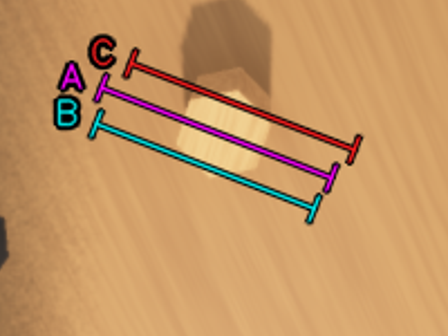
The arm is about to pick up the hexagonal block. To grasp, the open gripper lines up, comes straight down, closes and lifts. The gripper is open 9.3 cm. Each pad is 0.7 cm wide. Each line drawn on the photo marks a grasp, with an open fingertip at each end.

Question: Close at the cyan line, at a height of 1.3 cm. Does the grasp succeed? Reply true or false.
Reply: false
